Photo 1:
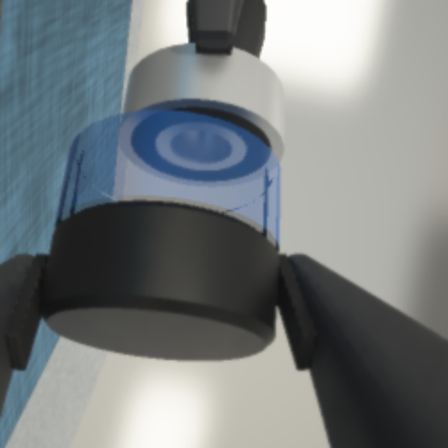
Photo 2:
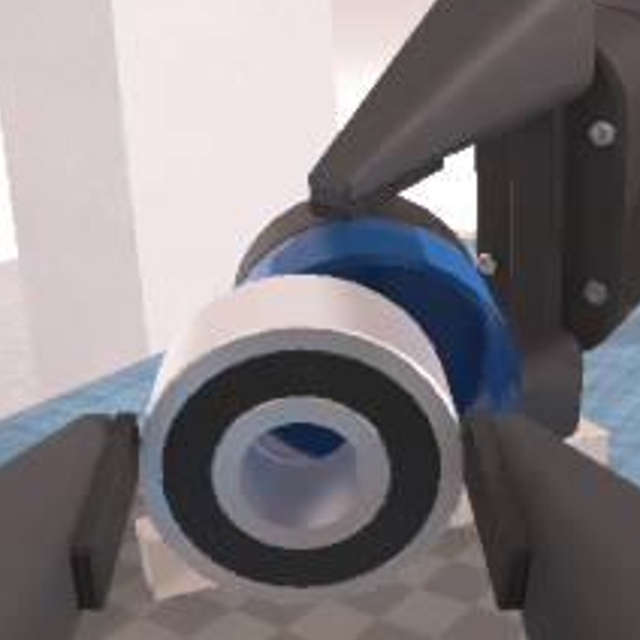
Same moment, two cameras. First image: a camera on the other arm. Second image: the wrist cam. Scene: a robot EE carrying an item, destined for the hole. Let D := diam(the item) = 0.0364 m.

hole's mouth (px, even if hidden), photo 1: (174, 171)
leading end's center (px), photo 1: (200, 148)
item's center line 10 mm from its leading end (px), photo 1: (204, 110)
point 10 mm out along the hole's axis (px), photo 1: (178, 129)
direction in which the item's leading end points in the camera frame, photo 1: [-0.11, 0.92, -0.38]
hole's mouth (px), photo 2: (369, 400)
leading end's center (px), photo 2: (300, 413)
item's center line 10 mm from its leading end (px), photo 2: (300, 454)
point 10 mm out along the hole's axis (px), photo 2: (374, 436)
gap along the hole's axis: 11 mm
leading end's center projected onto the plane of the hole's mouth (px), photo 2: (300, 373)
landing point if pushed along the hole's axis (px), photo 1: (196, 194)
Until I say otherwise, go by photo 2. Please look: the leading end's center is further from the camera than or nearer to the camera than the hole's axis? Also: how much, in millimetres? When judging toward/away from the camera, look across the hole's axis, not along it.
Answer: 5 mm nearer
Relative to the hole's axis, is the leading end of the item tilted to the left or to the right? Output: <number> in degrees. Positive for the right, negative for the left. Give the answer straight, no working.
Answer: 0
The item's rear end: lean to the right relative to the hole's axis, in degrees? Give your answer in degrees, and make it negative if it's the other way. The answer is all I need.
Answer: 0
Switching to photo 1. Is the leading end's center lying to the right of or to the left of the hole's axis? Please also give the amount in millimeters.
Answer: 5 mm right
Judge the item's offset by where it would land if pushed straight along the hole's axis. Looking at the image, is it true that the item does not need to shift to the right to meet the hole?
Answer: Yes
